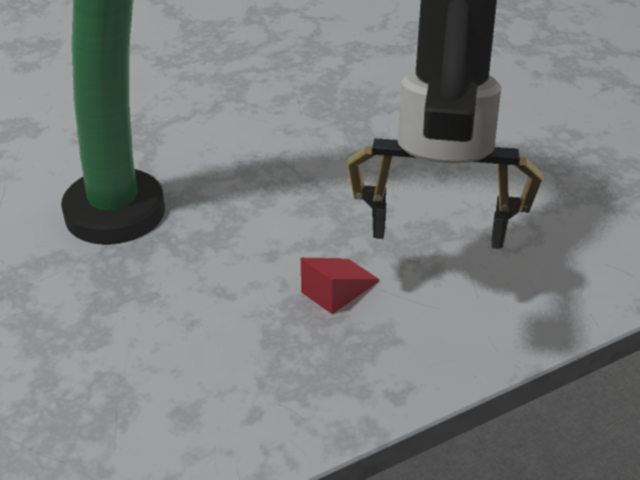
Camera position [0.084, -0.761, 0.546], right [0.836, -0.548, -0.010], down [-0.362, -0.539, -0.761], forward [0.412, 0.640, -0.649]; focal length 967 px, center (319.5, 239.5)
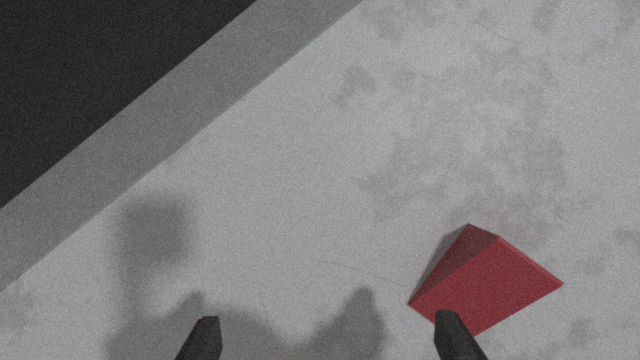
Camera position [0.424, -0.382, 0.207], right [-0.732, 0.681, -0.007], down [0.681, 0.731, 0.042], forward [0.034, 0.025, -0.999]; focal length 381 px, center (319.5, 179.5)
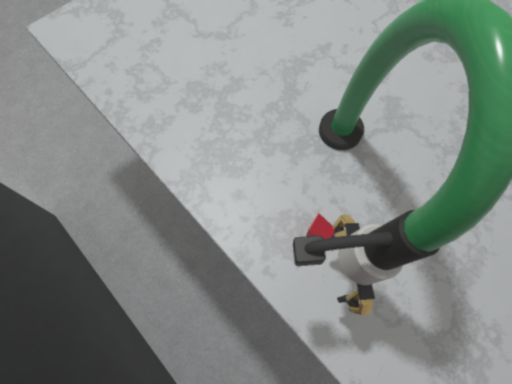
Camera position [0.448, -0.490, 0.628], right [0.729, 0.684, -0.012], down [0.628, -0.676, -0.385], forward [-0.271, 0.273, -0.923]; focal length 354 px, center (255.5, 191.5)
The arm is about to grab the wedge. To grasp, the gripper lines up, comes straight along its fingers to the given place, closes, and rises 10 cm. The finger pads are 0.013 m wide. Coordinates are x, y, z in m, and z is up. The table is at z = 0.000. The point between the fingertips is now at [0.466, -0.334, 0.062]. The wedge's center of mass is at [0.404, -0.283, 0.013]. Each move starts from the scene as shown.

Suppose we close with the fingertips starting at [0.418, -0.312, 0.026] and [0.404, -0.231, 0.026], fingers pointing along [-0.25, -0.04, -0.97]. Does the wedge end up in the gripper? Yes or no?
No

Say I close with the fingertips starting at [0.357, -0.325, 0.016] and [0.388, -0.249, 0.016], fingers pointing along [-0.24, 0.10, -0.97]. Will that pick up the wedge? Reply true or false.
false

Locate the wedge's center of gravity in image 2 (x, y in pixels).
[482, 278]

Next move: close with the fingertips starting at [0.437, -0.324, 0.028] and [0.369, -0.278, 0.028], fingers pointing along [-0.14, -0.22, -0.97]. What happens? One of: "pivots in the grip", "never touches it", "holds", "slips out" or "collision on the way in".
slips out

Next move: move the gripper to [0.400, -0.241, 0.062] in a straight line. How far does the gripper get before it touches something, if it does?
All the way

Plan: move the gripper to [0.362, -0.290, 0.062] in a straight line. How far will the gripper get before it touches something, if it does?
All the way

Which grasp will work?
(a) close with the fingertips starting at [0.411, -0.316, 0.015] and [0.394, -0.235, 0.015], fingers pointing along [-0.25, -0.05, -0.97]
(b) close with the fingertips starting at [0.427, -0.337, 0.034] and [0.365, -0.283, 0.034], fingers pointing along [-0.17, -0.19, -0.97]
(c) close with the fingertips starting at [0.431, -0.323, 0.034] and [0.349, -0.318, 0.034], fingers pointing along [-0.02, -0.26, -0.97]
(a)

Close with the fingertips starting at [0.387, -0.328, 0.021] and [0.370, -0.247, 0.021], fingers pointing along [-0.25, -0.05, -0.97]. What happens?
It's held firmly, and lifts cleanly.

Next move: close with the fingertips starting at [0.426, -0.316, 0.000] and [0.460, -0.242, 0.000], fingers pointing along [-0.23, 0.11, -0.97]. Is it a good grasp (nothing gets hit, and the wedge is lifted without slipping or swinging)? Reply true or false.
false

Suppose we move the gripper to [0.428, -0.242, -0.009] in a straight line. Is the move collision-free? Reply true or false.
false
